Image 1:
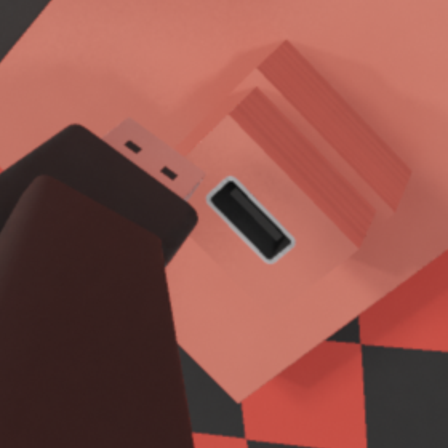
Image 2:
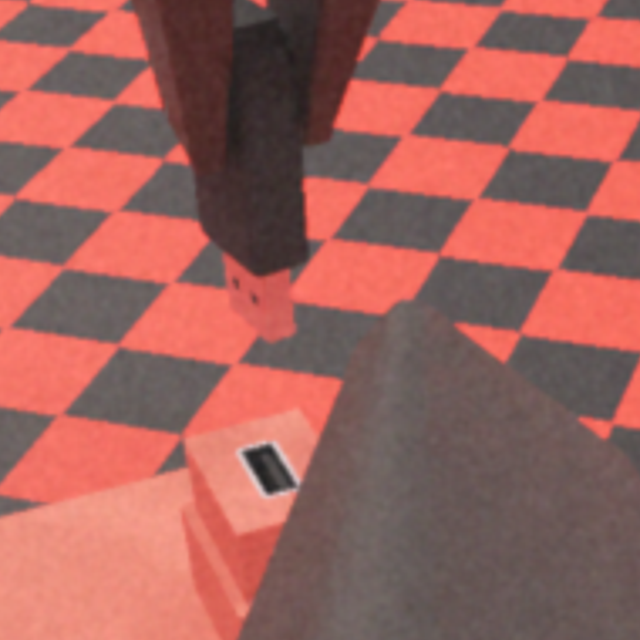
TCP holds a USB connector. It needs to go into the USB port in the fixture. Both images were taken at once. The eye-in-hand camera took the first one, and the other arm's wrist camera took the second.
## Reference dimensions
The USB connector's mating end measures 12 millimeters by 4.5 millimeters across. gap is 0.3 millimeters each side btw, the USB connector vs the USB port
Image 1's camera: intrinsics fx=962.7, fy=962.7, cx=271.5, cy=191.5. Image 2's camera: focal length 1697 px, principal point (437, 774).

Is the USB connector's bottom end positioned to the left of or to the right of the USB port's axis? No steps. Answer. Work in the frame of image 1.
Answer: left

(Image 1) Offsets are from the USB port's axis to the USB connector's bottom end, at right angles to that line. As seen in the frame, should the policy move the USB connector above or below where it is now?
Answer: Below

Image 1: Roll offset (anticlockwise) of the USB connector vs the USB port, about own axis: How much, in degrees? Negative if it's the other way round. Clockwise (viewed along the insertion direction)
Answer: 11

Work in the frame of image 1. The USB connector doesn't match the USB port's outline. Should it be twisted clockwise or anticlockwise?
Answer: clockwise

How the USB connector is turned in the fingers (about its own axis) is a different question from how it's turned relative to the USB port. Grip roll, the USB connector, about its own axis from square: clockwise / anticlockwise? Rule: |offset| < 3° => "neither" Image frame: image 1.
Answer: anticlockwise

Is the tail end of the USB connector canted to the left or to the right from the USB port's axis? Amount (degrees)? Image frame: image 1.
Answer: right, 1°

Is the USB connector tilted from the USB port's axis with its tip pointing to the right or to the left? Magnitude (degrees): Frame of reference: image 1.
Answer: left, 1°
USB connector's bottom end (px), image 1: (159, 157)
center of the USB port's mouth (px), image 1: (250, 220)
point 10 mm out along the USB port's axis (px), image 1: (227, 251)
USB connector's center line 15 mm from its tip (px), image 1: (109, 204)
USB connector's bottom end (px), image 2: (262, 321)
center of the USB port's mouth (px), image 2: (269, 469)
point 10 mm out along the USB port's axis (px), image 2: (261, 411)
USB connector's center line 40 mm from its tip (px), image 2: (235, 49)
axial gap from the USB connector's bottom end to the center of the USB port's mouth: 14.8 mm
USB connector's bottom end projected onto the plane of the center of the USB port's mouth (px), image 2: (272, 406)
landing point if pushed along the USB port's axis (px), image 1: (201, 118)

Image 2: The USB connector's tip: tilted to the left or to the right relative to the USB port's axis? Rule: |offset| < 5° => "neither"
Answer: neither
